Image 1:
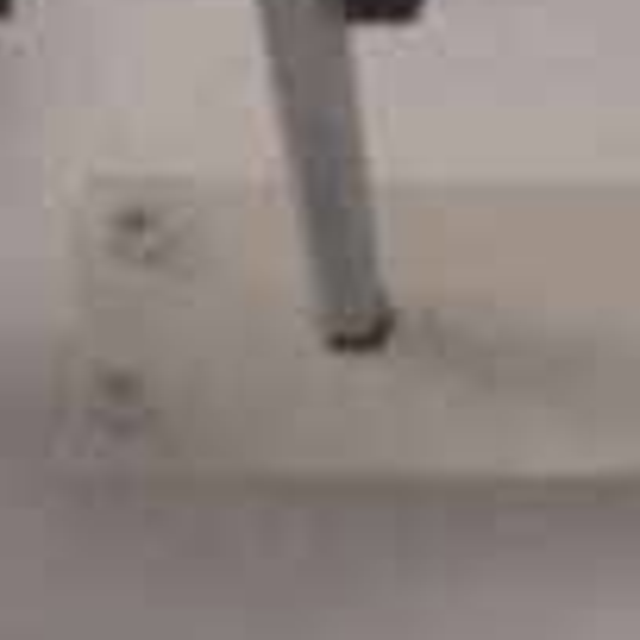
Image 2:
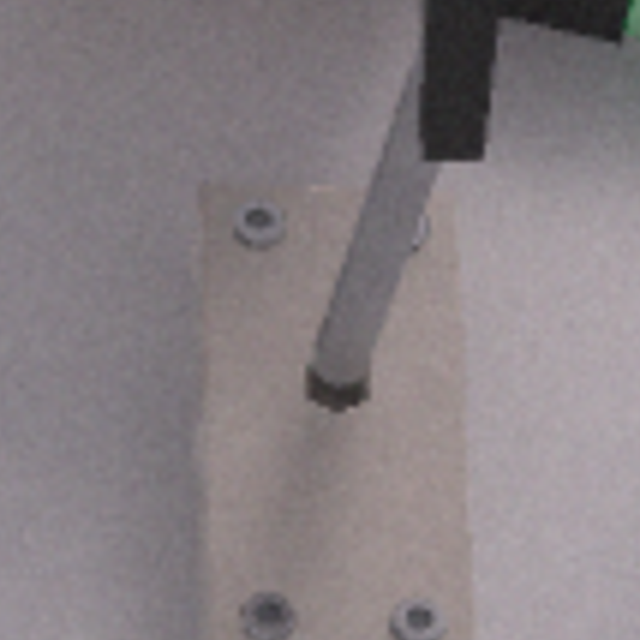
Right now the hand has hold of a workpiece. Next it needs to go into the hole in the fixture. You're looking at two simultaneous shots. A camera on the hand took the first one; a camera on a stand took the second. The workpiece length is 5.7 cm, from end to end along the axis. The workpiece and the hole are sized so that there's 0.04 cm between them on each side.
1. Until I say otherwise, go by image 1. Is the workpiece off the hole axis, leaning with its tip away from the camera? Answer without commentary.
No
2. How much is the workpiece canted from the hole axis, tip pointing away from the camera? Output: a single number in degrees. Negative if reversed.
-6
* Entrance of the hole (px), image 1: [357, 317]
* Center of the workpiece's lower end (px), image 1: [347, 310]
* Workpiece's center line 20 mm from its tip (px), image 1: [330, 190]
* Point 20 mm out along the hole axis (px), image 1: [340, 225]
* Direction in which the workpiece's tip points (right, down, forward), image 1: [-0.01, 0.50, 0.87]
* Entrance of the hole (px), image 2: [337, 382]
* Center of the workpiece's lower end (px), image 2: [337, 365]
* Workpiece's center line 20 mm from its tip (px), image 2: [378, 249]
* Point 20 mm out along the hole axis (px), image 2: [356, 266]
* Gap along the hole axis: 2 mm
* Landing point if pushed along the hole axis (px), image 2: [335, 377]
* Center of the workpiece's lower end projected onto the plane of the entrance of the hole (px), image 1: [349, 318]
